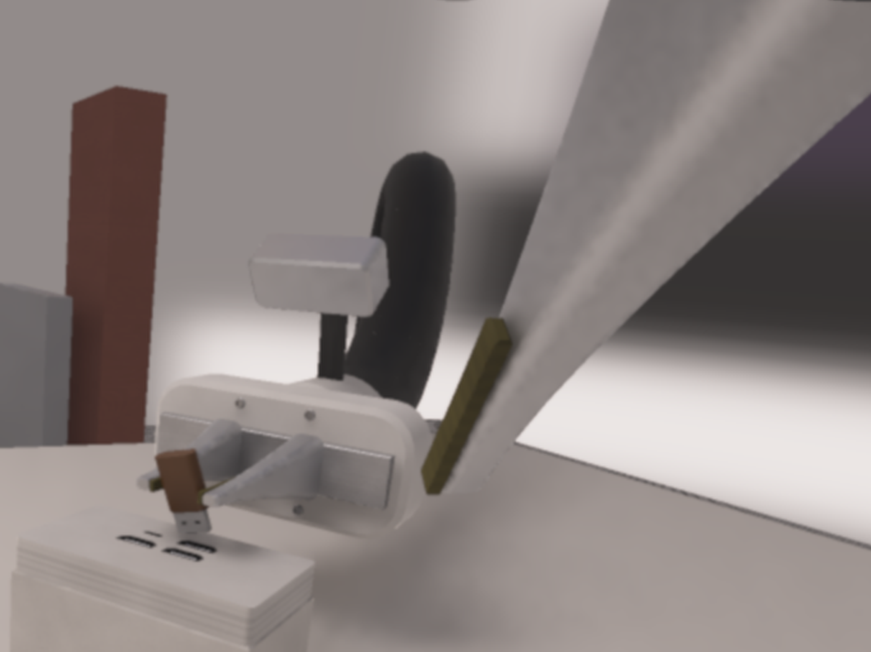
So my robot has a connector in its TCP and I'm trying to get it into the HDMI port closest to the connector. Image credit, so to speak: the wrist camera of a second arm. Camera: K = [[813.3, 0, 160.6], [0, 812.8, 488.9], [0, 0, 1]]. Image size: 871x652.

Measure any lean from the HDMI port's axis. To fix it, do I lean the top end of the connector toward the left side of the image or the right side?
Right side
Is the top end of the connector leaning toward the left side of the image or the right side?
Left side
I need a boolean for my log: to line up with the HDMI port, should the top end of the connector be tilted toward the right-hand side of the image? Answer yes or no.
yes
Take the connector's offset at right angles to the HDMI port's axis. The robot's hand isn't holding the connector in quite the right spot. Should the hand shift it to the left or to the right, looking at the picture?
It should shift it to the right.
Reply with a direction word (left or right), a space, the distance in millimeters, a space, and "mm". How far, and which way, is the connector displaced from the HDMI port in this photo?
left 1 mm
